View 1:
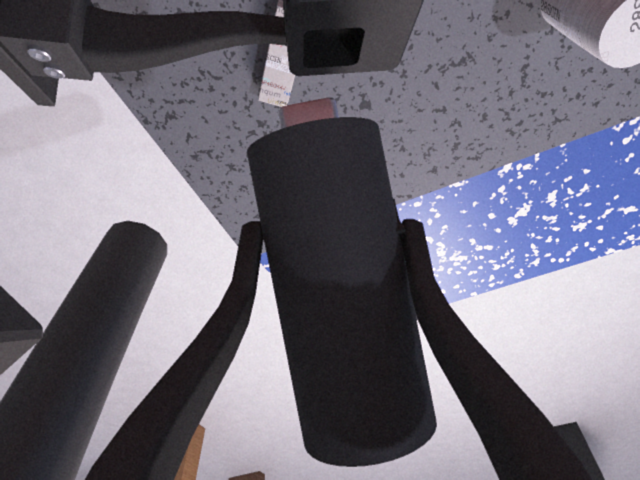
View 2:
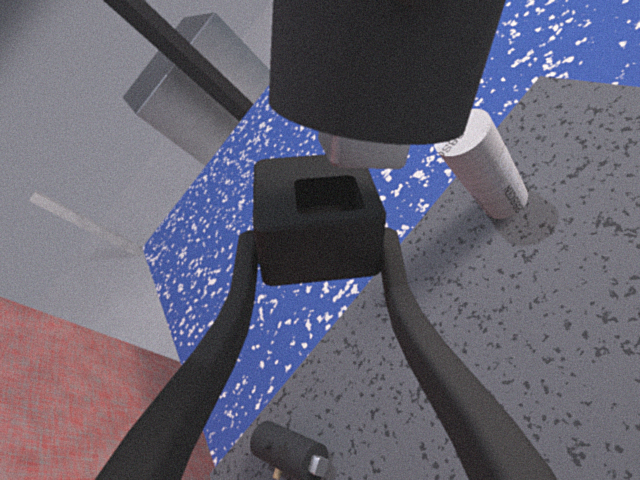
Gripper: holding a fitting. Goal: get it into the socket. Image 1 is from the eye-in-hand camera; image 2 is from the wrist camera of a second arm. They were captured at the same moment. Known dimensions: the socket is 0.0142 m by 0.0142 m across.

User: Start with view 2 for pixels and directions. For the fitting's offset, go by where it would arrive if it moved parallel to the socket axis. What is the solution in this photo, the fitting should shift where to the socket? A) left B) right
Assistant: A
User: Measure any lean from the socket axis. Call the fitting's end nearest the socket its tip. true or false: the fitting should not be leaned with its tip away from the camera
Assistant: false
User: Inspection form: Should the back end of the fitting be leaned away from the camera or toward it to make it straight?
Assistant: The back end should be leaned 7° toward the camera.
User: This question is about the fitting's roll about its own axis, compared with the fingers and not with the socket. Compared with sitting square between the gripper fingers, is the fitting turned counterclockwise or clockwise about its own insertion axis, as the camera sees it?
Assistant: Clockwise
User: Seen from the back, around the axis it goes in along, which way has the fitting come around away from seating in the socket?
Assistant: Counterclockwise
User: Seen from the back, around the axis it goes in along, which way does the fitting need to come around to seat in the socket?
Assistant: Clockwise
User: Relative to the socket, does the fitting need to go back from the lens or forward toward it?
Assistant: Back from the lens, 6.6 mm.
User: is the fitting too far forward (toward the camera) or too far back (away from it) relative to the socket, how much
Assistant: too far forward, 6.6 mm
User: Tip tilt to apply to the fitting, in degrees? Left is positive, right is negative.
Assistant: -8°
